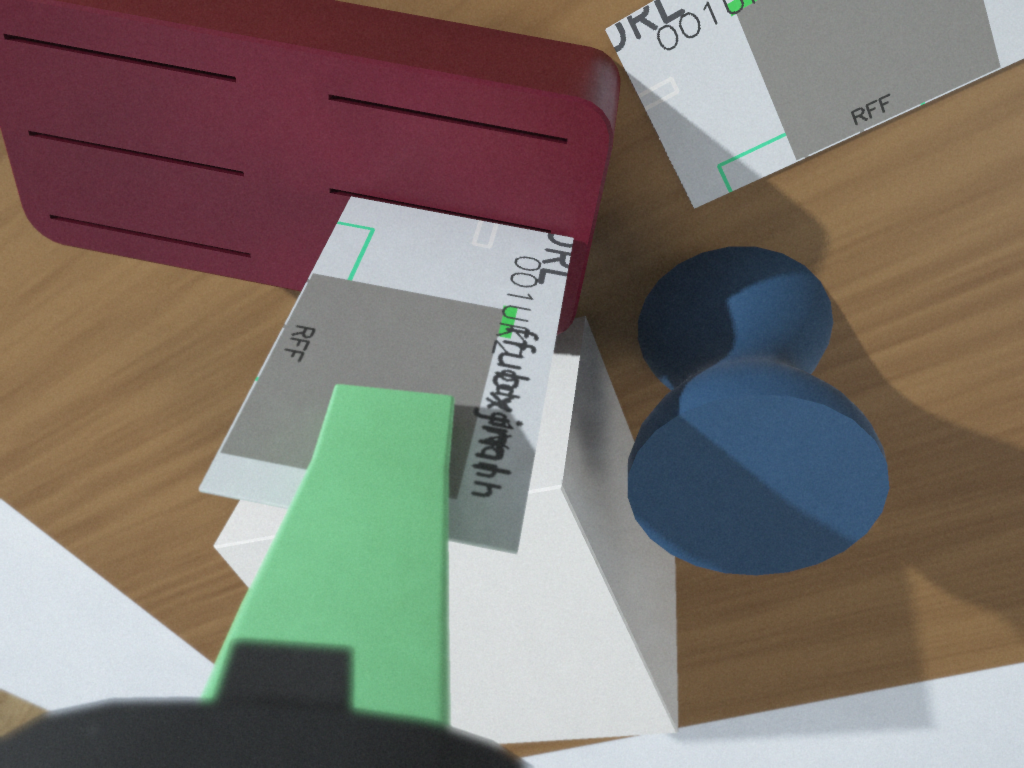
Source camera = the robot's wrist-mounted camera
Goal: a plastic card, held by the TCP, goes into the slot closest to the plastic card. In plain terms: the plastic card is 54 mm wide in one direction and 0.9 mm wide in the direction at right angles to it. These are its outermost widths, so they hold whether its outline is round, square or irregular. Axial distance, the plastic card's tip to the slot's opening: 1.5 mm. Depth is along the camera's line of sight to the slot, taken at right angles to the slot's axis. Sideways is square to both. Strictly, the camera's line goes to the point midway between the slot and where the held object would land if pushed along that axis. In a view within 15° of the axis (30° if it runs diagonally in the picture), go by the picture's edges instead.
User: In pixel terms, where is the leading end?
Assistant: (461, 218)

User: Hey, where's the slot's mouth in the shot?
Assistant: (439, 211)

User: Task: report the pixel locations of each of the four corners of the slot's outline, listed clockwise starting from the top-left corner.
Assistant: (333, 188), (546, 229), (546, 234), (333, 193)

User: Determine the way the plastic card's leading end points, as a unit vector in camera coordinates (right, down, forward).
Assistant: [0.16, -0.73, 0.67]

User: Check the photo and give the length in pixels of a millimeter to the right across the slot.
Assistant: 4.2

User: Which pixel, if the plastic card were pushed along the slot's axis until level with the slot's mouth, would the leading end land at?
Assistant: (463, 215)

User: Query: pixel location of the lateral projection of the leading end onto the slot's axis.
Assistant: (438, 214)

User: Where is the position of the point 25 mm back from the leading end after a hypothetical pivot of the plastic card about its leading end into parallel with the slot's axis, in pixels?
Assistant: (438, 269)

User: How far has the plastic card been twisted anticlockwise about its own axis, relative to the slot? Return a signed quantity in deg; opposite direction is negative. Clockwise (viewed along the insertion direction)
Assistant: 0

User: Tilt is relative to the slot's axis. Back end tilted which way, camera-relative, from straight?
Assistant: Away from the camera.

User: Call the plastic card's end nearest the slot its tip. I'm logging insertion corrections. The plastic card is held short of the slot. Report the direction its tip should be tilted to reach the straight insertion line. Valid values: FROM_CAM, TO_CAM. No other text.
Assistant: FROM_CAM

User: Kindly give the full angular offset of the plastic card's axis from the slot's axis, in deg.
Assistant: 10°
